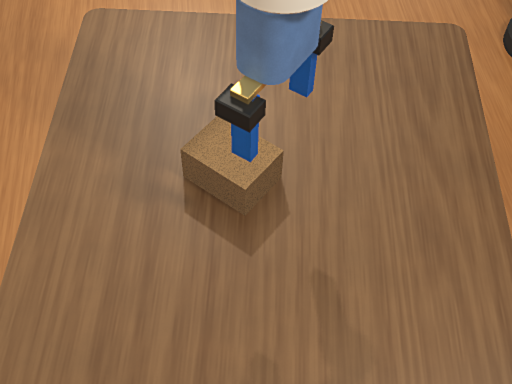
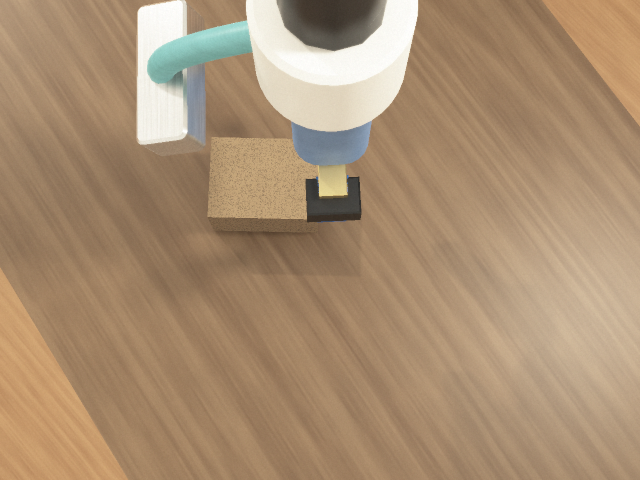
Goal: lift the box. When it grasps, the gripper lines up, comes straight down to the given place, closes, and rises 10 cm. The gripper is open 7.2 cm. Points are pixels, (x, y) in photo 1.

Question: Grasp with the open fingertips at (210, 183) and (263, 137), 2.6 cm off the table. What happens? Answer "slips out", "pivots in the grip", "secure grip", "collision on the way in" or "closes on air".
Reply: secure grip
